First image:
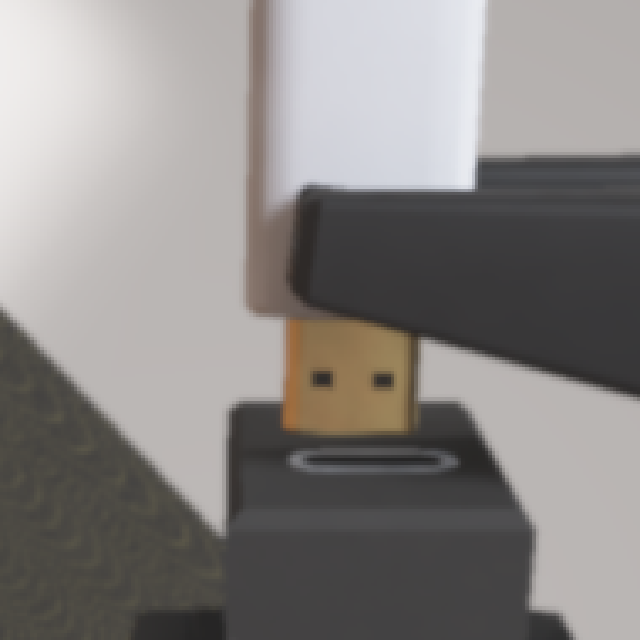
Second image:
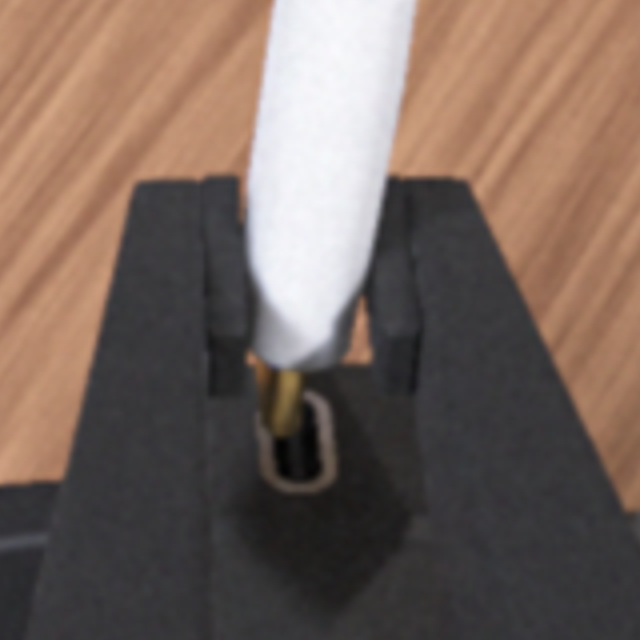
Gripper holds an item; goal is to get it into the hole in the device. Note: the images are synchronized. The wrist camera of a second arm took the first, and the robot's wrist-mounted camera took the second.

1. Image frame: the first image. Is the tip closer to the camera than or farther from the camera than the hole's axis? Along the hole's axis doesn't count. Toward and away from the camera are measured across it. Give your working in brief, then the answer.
The first image: tip at (349, 431), hole at (372, 461)
The second image: tip at (276, 397), hole at (295, 439)
Let g be the gap along the axis, d the offset away from the first image's camera, and s the offset to the right in the first image
s ≈ -1.5 mm
In the first image it looks 1.8 mm out along the axis: 0.96 g + 0.27 d = 1.8
In the second image it looks -1.4 mm across the axis (right is positive): 1.0 d + 0.01 s = -1.4
Solving: g = 2.3 mm, d = -1.4 mm
Answer: closer

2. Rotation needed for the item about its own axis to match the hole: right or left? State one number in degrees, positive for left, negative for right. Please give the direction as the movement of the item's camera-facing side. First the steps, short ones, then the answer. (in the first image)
Across its tip, its midline runs from (283, 430) to (415, 433)
Matched to the hole, that would run from (283, 430) to (415, 433)
So it's rolled about 0°
Answer: 0

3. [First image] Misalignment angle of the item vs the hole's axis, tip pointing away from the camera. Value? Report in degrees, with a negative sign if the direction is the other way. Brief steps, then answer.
If it were straight, the item would be seen about 75° from end-on
It's seen about 82° from end-on
Its rear end leans 82 - 75 = 7° farther from the camera, so its tip points closer to the camera
Answer: -7
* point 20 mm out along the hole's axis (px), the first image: (384, 124)
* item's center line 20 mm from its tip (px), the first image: (363, 85)
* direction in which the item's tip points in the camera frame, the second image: [-0.10, 0.81, 0.57]
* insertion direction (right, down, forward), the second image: [0.01, 0.83, 0.56]
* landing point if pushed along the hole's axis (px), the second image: (275, 424)
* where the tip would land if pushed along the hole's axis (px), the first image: (348, 466)

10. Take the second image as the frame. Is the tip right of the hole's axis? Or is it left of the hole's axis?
left

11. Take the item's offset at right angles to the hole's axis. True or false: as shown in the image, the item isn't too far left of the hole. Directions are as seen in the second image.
False
